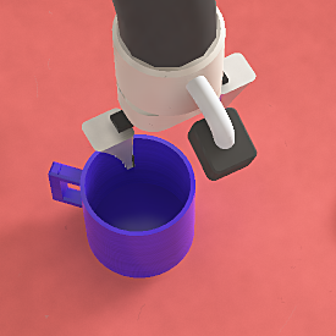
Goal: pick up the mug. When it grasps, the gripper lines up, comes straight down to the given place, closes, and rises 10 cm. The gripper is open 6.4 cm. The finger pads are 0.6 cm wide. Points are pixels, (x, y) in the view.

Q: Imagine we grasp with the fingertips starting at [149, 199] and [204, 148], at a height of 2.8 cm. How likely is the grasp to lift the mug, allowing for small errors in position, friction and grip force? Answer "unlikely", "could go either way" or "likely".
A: likely
